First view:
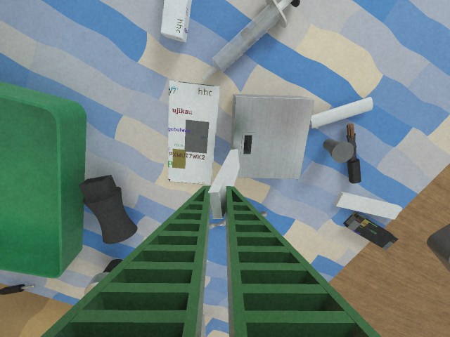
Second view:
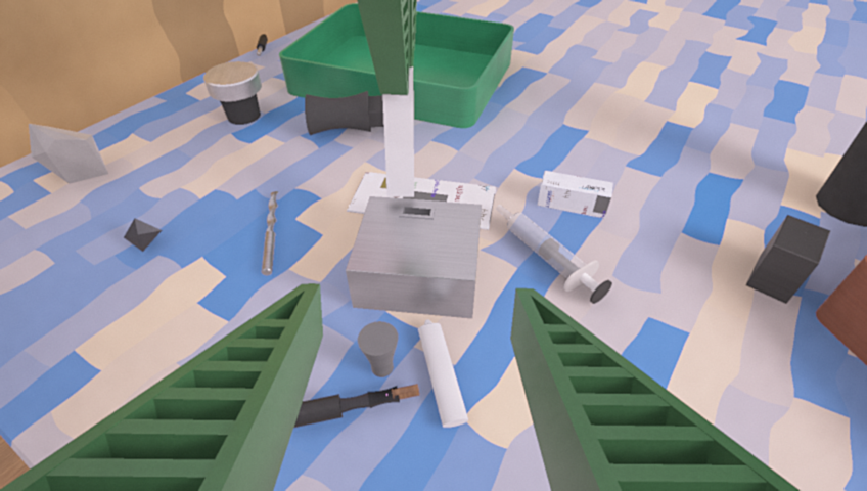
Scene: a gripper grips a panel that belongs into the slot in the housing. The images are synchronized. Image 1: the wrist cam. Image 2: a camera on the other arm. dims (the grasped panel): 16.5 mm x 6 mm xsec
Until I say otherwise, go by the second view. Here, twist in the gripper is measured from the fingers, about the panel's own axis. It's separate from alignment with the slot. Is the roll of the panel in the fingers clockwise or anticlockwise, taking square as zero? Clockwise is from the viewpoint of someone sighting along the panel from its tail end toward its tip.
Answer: Anticlockwise
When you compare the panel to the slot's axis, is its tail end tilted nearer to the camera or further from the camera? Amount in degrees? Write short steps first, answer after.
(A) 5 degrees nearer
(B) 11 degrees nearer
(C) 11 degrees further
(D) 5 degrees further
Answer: Tip at (400, 194)
50 mm back along its center line: (398, 115)
If it were straight, that would be at (395, 123)
The difference has a component of 9.4 px further from the camera
At about 0.95 px/mm, that's 9.4 / 0.95 = 9.9 mm
Its tail end leans asin(9.9 / 50) = 11° that way, so its tip points nearer to the camera
=> C
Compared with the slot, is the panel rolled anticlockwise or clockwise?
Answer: Anticlockwise
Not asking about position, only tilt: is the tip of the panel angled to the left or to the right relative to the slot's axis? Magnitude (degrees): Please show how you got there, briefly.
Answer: Tip at (400, 194)
50 mm back along its center line: (398, 115)
If it were straight, that would be at (395, 123)
The difference has a component of 3.1 px to the right
At about 1.81 px/mm, that's 3.1 / 1.81 = 1.7 mm
Its tail end leans asin(1.7 / 50) = 2° that way, so its tip points to the left
=> Left, 2 degrees
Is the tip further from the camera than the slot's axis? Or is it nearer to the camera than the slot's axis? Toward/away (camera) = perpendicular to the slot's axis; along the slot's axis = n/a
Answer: Further
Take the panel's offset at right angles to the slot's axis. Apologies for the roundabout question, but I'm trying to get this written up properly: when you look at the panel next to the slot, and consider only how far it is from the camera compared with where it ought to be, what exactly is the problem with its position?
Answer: It's too far from the camera
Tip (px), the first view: (235, 158)
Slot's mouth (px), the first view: (247, 144)
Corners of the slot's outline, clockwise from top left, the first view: (244, 134), (252, 135), (250, 154), (243, 154)
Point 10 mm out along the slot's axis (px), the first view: (249, 148)
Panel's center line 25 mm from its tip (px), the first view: (230, 169)
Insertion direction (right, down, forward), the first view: [-0.02, -0.39, 0.92]
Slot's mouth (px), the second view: (417, 211)
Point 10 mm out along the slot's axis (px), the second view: (416, 198)
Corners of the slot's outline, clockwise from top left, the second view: (404, 206), (431, 208), (430, 215), (402, 213)
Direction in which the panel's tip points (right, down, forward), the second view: [-0.01, 0.83, 0.55]
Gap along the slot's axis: 3.4 mm
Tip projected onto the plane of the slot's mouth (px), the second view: (401, 199)
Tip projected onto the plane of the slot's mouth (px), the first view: (235, 157)
